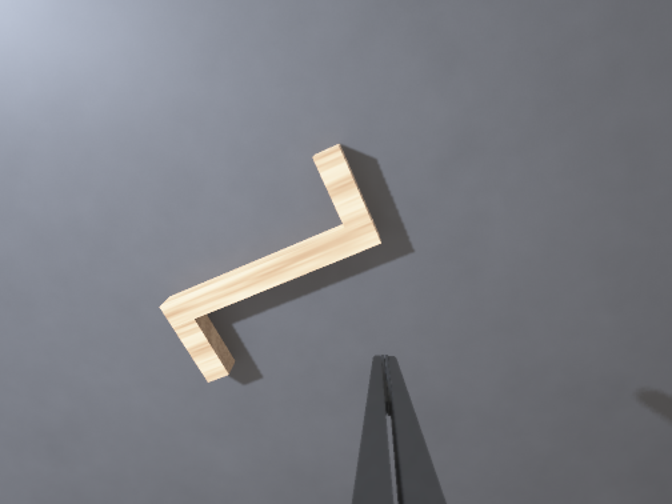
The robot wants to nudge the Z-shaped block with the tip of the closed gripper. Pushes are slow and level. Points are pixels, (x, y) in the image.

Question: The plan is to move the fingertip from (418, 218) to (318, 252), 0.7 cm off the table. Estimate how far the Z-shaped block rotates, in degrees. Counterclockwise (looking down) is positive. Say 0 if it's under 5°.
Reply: 0

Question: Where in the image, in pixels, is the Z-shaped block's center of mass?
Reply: (269, 271)

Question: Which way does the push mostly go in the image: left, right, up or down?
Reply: left
